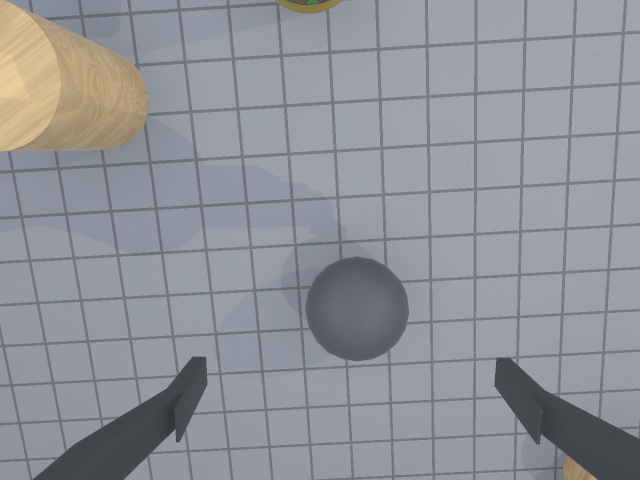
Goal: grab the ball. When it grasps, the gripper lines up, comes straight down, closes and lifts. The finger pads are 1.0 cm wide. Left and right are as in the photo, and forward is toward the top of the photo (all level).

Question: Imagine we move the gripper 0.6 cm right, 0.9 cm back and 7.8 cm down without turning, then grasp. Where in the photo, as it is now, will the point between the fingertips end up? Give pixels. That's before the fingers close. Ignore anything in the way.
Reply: (353, 314)

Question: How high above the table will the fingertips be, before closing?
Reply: 3.2 cm

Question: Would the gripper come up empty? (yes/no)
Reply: no
